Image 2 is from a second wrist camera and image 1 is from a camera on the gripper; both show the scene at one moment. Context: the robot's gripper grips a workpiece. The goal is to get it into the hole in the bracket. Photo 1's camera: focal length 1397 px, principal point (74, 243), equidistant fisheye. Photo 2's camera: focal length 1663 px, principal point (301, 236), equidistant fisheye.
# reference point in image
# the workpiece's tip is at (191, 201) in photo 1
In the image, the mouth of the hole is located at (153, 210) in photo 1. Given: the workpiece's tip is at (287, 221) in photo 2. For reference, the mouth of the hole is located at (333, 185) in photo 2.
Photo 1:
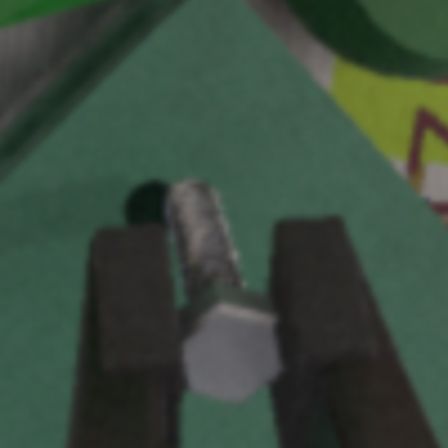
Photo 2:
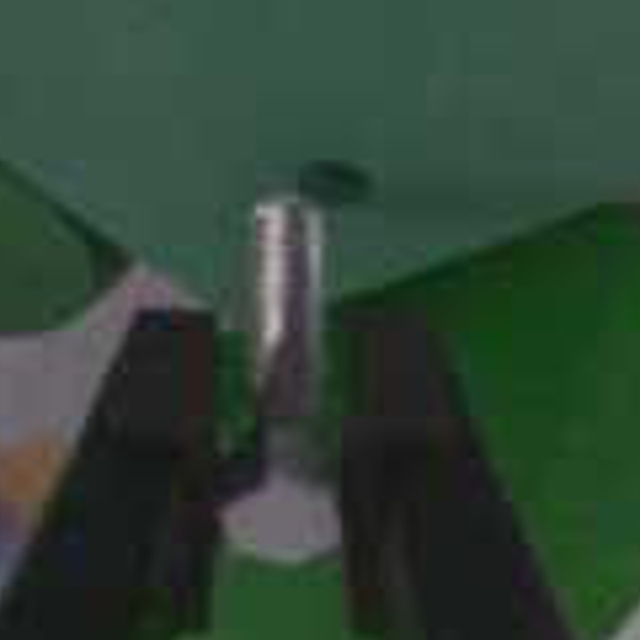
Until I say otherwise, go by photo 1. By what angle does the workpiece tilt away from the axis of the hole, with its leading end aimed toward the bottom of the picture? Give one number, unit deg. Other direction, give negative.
-14
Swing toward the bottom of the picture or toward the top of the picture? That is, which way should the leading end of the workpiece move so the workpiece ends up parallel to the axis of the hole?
down
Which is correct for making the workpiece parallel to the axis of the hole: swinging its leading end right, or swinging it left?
left
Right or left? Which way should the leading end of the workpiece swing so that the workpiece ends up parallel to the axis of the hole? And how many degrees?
5° left
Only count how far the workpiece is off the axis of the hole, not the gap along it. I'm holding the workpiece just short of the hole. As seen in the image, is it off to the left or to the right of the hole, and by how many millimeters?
To the right, 3.6 mm
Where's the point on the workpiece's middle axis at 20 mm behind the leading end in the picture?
(213, 287)
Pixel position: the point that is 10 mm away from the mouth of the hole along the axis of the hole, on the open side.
(170, 227)
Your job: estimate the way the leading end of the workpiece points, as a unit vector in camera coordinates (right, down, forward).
[-0.03, -0.44, 0.90]
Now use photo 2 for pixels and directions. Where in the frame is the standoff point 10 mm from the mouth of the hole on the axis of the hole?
(321, 281)
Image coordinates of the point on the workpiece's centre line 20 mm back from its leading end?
(283, 391)
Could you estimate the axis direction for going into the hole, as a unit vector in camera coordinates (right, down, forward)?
[0.11, -0.82, 0.57]
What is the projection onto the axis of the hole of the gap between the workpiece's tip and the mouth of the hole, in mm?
3.4
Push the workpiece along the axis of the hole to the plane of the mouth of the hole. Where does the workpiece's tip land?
(291, 189)
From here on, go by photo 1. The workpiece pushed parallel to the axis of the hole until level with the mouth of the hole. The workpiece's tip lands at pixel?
(185, 196)
